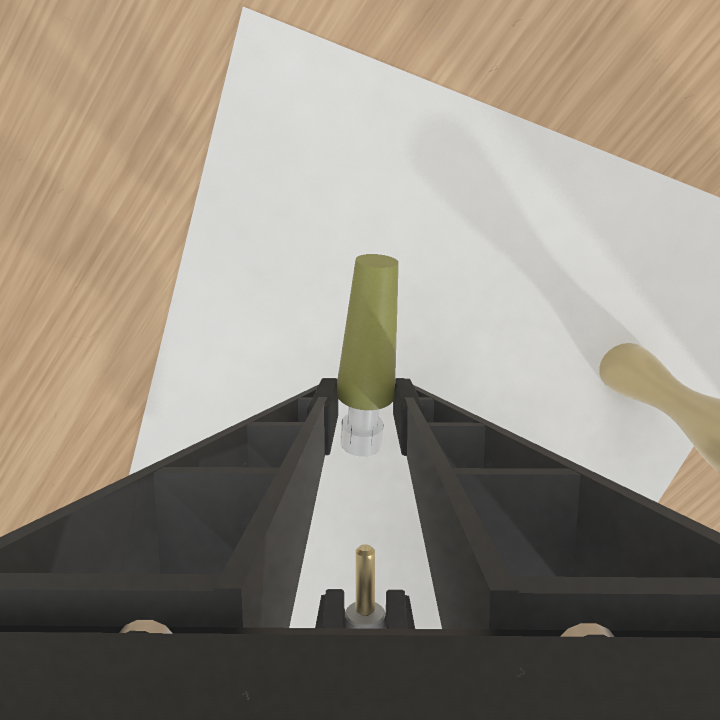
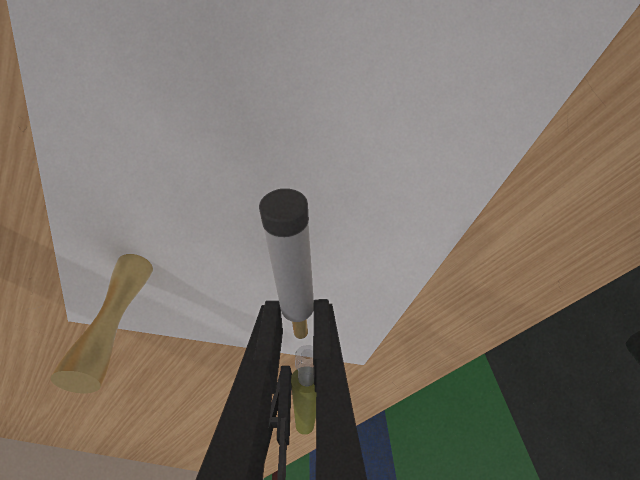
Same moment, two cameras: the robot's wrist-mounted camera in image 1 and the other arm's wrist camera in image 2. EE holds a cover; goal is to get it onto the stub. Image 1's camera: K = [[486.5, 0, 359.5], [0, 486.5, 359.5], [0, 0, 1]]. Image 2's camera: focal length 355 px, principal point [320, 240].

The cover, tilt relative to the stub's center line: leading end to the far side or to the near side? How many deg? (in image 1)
Far side, 21°
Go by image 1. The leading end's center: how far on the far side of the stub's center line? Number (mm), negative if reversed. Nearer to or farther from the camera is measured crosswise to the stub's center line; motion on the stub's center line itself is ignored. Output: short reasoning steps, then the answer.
Image 1: leading end at [360, 443], stub at [365, 547]
Image 2: leading end at [307, 353], stub at [301, 333]
Let g be the gap along the axis, d the offset away from image 1's camera, and s the offset to the right in image 1
s ≈ -1.6 mm
In image 1 it looks 34.0 mm out along the axis: 0.87 g + 0.5 d = 34.0
In image 2 it looks 11.9 mm out along the axis: 0.45 g - 0.88 d - 0.14 s = 11.9
Solving: g = 36.1 mm, d = 5.2 mm
Answer: 5.2
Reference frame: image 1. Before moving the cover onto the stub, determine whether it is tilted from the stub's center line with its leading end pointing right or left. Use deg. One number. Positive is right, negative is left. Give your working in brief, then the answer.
Leading end at [360, 443]
50 mm back along its center line: [372, 312]
If it were straight, that would be at [360, 299]
The difference has a component of 11.3 px right
At about 3.16 px/mm, that's 11.3 / 3.16 = 3.6 mm
Its back end leans asin(3.6 / 50) = 4° that way, so its leading end points left
Answer: -4
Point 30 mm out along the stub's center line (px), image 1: [365, 466]
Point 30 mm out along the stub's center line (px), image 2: [304, 358]
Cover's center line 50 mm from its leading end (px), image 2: [305, 410]
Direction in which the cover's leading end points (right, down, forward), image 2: [0.05, -0.88, -0.48]
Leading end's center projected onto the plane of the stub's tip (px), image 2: [304, 323]
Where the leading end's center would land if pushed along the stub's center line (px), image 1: [360, 540]
